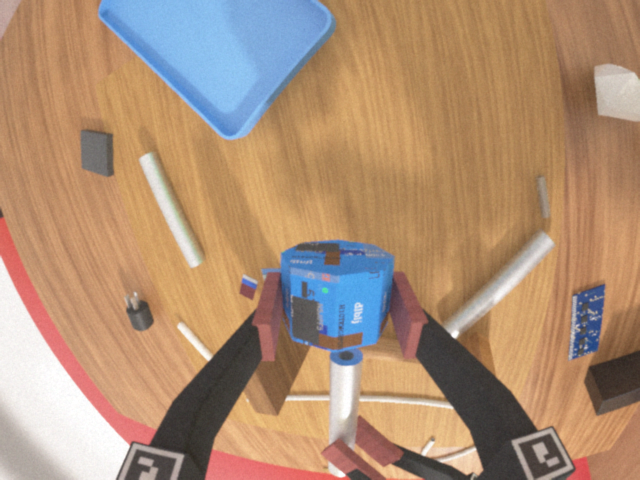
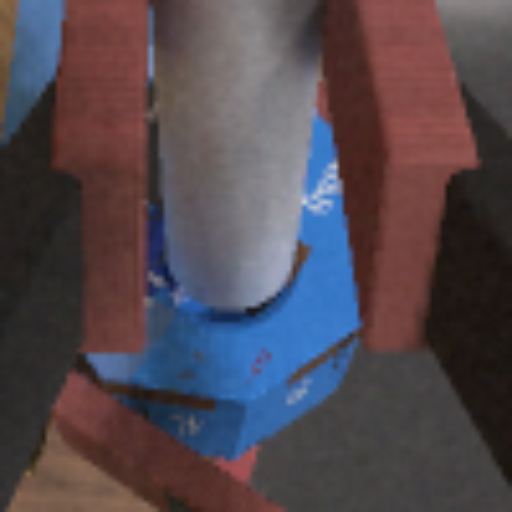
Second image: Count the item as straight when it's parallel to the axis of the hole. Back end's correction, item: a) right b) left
a

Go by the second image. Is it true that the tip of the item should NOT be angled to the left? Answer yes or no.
no

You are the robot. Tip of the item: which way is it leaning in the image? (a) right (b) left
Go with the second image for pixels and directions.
a

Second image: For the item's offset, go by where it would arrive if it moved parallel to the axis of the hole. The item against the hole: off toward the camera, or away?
toward the camera
